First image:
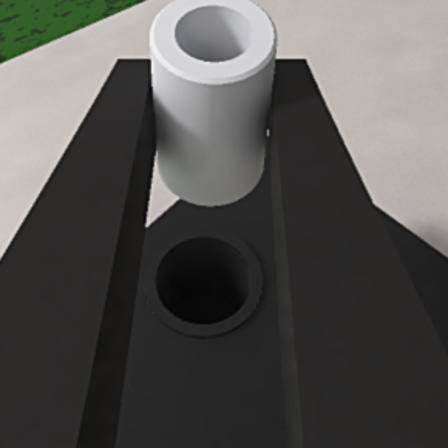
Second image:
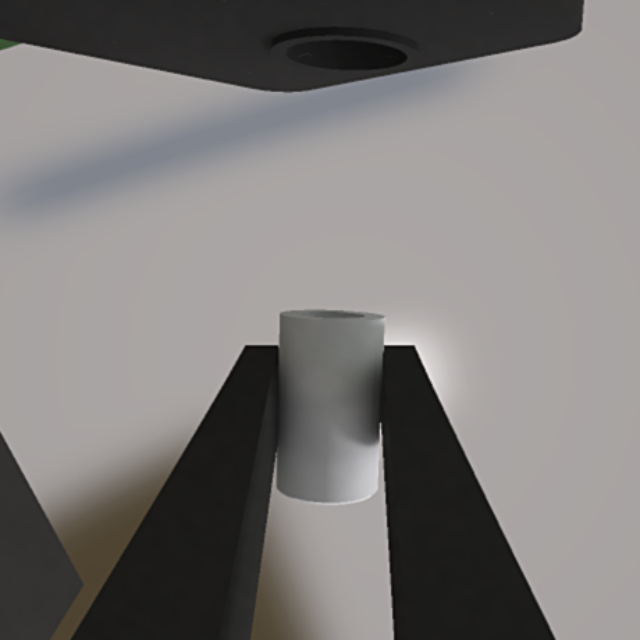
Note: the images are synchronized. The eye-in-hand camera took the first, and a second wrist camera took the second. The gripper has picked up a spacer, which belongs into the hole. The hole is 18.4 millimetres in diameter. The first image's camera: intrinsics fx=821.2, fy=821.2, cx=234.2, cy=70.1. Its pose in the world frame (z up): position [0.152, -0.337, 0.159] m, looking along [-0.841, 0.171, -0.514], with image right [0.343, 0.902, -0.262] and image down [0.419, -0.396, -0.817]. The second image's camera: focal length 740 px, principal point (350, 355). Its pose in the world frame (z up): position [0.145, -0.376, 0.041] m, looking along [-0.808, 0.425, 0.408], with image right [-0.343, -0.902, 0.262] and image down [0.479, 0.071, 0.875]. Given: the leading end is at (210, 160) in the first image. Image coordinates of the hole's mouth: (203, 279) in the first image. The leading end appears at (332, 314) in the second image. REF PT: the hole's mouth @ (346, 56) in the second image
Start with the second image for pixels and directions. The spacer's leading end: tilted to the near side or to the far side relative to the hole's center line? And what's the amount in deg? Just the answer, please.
0°
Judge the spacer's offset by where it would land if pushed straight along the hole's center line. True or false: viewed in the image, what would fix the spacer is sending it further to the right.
True
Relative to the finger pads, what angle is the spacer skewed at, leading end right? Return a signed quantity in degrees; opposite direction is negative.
2
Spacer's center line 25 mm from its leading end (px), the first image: (213, 51)
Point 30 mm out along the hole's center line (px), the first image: (205, 192)
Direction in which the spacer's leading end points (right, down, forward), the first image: [-0.04, 0.66, 0.75]
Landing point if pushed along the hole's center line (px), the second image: (341, 56)
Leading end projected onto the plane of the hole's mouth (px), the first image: (207, 278)
